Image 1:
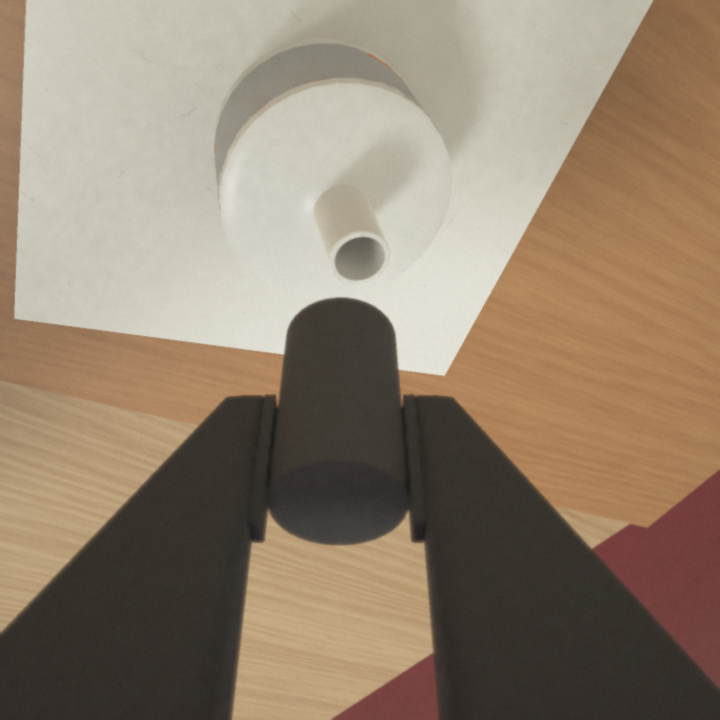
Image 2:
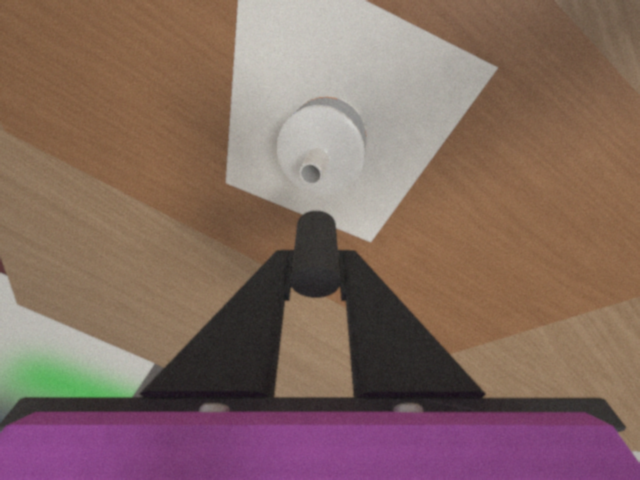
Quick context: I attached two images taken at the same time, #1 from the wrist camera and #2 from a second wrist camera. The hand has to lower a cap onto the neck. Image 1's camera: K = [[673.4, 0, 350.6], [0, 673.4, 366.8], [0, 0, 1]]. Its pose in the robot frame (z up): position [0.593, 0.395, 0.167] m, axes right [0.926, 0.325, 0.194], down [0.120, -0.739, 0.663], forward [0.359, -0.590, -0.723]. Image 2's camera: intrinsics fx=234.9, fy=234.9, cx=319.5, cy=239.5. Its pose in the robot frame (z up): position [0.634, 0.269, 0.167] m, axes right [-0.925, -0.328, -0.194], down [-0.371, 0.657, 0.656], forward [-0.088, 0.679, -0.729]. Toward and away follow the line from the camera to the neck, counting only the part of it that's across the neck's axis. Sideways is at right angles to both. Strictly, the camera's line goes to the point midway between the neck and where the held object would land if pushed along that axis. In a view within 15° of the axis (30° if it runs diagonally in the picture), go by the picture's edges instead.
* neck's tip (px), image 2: [310, 174]
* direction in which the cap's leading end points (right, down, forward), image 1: [0.00, -0.67, 0.74]
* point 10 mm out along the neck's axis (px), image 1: [370, 287]
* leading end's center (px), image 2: [316, 226]
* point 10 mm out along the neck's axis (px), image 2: [306, 183]
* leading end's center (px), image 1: [341, 340]
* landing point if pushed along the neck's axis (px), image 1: [309, 231]
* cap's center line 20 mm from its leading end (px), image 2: [315, 259]
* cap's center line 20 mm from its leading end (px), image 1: [339, 436]
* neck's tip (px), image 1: [359, 259]
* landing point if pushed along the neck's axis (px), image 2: [328, 188]
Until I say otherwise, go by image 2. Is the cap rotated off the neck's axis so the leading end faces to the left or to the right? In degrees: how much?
left, 11°
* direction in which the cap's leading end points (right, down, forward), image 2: [0.00, -0.67, 0.74]
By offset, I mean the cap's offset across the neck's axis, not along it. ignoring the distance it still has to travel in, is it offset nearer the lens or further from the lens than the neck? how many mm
further from the lens, 4 mm
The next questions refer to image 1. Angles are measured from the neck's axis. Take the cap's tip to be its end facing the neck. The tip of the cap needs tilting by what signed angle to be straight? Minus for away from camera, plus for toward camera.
+3°
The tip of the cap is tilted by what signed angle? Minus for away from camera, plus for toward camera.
-3°
